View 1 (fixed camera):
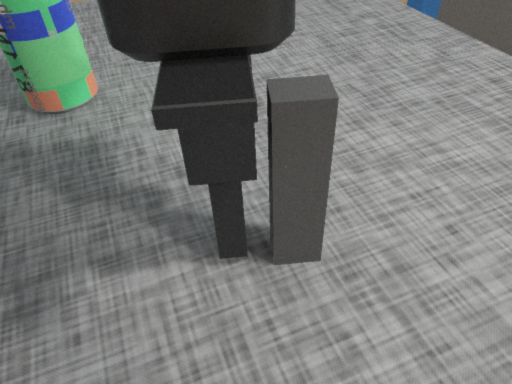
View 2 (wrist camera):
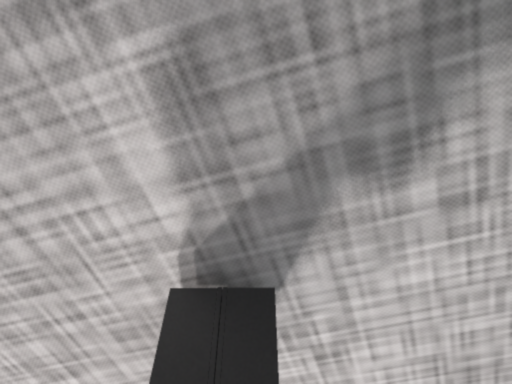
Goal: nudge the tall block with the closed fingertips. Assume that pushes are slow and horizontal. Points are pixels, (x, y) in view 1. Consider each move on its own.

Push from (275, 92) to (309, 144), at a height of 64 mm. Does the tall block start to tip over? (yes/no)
yes

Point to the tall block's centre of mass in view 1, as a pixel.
(297, 183)

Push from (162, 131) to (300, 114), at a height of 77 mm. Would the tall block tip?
Yes.
